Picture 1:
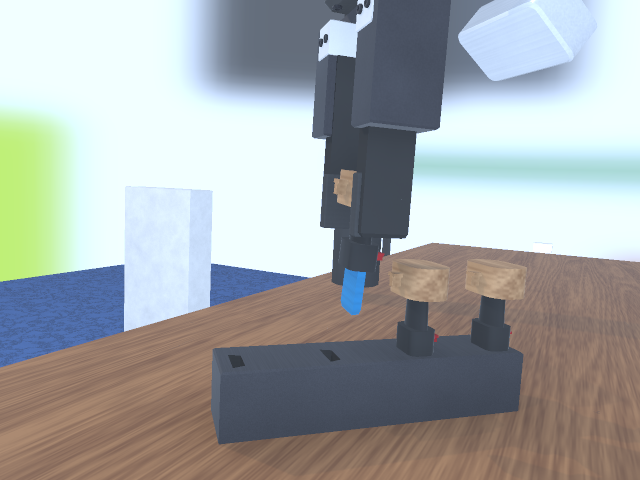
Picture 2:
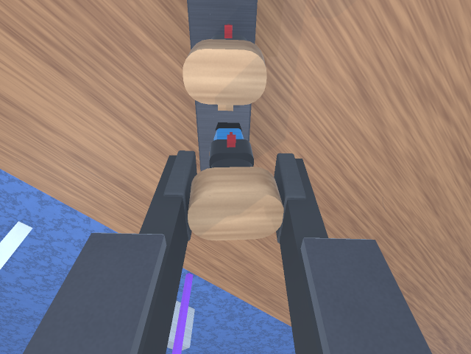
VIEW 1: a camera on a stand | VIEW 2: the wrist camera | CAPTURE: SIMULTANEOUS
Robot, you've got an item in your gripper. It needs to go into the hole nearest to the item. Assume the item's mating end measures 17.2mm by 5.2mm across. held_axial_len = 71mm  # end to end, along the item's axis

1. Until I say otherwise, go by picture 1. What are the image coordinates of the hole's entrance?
x=330, y=355
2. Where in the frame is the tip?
x=350, y=310
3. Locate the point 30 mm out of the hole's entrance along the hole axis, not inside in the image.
x=333, y=297
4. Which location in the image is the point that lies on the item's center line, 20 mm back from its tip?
x=355, y=273
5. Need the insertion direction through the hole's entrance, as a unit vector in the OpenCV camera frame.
[-0.05, 0.99, 0.10]
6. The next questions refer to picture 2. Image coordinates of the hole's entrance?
x=228, y=126
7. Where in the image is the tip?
x=228, y=131
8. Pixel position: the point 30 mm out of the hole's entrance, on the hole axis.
x=226, y=151
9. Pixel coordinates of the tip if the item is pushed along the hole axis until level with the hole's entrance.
x=229, y=113
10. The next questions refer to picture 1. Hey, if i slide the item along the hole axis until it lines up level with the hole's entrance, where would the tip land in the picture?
x=347, y=354
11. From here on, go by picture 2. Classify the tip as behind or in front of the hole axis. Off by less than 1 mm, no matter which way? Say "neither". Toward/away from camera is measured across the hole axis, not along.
In front
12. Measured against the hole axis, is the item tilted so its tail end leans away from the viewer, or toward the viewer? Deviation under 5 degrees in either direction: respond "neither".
neither
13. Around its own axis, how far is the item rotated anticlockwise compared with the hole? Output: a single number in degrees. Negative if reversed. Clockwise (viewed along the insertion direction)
0
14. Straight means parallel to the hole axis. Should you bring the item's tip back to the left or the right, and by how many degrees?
The right, 4°
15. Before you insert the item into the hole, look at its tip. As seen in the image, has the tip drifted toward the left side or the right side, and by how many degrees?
The left side, 4 degrees
